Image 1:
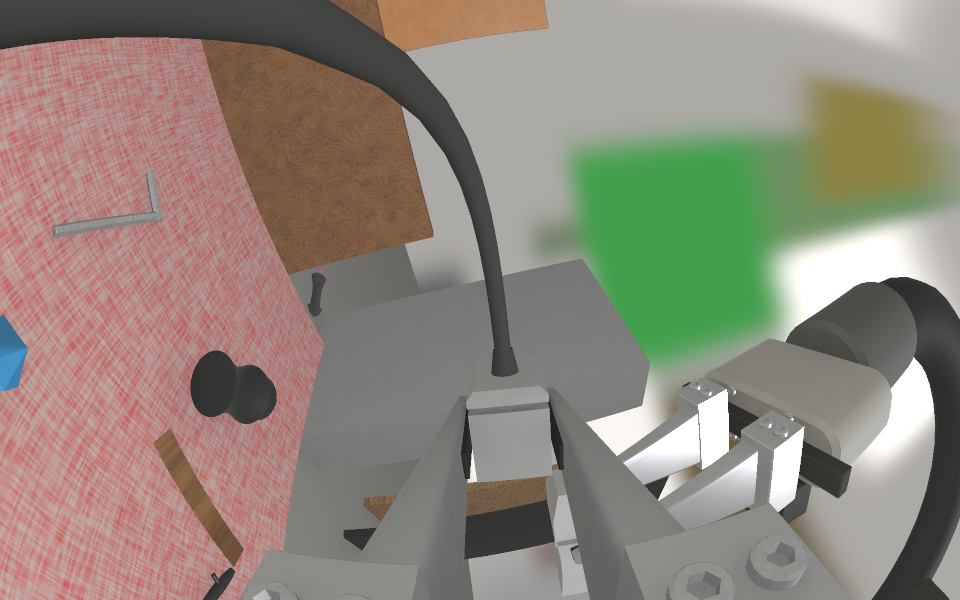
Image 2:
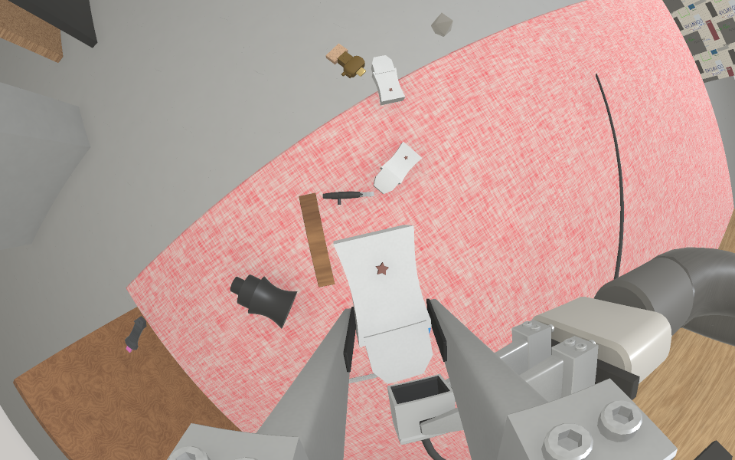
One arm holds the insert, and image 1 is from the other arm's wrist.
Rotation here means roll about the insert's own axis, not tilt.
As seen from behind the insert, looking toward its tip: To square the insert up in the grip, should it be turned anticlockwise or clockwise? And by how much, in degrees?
Clockwise, 9.5°
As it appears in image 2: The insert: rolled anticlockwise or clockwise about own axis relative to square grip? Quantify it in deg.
Anticlockwise, 9.5°
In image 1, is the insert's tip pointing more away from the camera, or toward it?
Toward
